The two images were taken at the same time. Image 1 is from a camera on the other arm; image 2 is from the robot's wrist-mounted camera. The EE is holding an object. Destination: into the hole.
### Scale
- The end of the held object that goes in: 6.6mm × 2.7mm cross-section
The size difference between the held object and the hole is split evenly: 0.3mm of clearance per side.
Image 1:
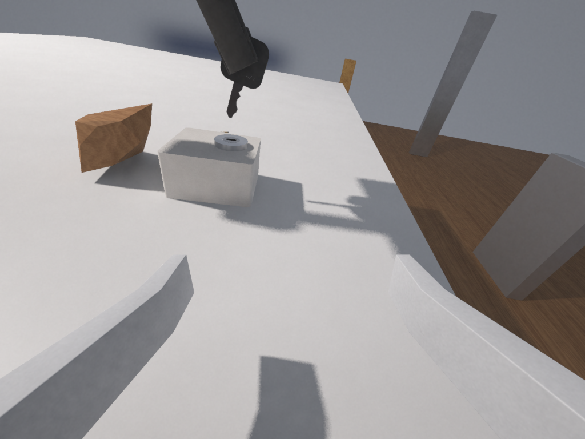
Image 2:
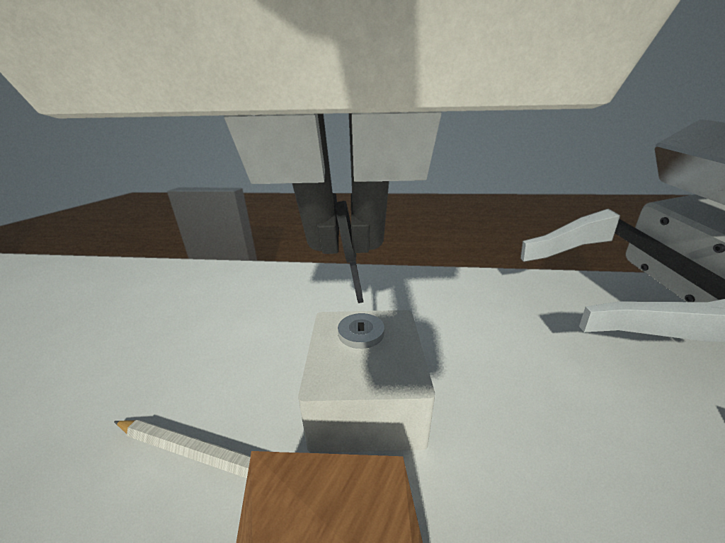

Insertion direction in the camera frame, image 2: [0.02, 0.89, 0.45]
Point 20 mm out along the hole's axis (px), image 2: (360, 293)

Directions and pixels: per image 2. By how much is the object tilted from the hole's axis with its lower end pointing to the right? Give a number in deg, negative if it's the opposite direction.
9

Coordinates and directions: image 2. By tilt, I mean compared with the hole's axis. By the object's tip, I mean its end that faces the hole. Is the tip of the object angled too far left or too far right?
Too far right
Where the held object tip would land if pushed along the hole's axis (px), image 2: (361, 327)
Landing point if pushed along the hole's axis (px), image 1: (230, 139)

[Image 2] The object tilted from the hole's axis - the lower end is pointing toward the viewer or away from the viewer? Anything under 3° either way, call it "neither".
Toward

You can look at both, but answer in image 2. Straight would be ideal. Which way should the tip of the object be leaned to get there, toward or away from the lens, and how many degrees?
Away from the lens, 13°
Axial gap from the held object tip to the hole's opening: 15.5 mm
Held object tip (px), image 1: (230, 117)
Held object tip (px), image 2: (360, 302)
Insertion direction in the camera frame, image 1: [-0.14, 0.80, 0.58]
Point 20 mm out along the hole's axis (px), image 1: (231, 110)
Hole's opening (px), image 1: (231, 139)
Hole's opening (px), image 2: (361, 326)
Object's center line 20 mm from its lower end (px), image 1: (238, 87)
